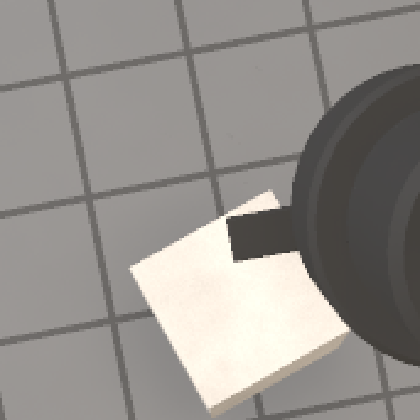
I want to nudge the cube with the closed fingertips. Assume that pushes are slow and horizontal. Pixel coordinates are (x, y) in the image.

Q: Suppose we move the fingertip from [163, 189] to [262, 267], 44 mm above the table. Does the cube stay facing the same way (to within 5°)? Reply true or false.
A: false

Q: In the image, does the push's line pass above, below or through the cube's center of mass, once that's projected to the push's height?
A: Above it

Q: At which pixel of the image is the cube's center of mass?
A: [239, 309]

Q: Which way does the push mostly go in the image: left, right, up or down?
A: right
